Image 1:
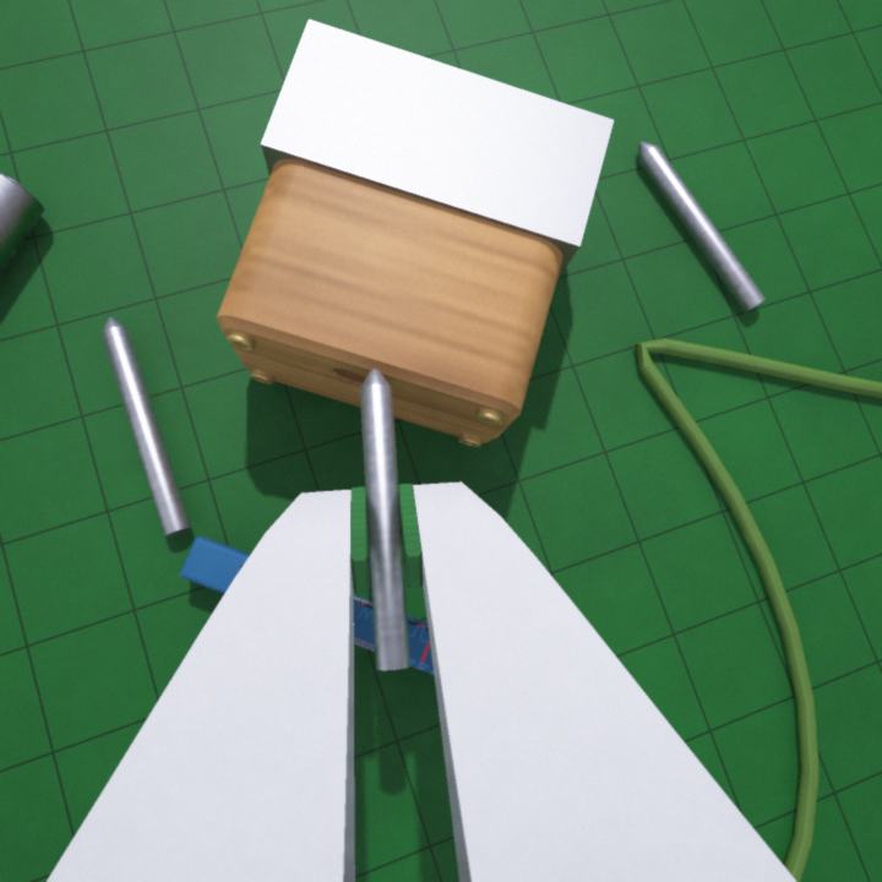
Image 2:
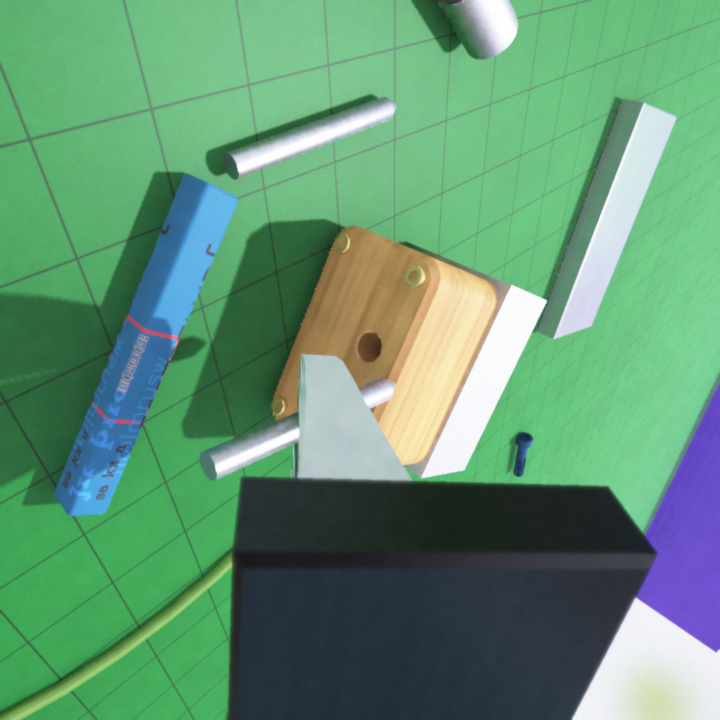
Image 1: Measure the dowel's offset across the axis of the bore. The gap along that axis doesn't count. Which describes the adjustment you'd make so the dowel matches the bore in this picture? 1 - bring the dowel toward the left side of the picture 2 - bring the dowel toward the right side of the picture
1

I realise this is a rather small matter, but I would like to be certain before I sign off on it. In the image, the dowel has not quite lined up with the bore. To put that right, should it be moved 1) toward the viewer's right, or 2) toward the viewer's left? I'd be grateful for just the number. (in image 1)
2

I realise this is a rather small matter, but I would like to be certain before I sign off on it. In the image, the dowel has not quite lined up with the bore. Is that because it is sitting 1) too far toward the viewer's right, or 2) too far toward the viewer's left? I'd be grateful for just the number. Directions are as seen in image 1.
1

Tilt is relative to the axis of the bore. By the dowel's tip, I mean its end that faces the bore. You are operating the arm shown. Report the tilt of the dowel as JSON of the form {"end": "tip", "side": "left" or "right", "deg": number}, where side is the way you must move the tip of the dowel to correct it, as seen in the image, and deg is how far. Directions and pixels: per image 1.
{"end": "tip", "side": "right", "deg": 20}

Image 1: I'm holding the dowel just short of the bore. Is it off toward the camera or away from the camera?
It's off toward the camera.

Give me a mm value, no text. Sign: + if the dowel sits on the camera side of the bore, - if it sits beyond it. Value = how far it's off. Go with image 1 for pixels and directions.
11
